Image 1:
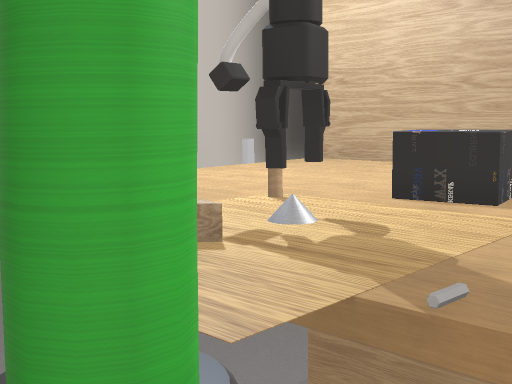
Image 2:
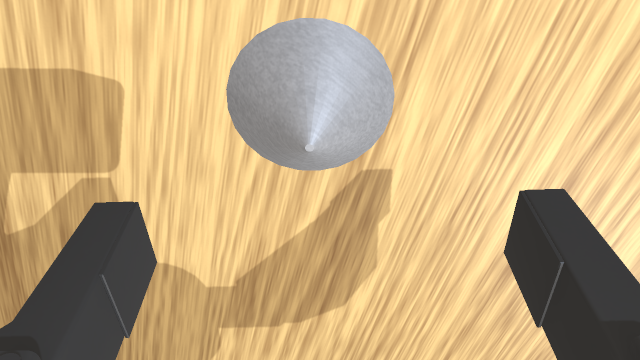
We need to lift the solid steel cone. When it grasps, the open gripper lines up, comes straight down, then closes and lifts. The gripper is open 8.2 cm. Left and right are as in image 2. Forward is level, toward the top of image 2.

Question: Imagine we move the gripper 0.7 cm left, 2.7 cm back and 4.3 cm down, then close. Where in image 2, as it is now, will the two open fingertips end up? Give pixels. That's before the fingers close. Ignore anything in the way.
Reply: [181, 207] and [428, 200]

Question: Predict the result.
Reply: The fingers miss it, and close on air.
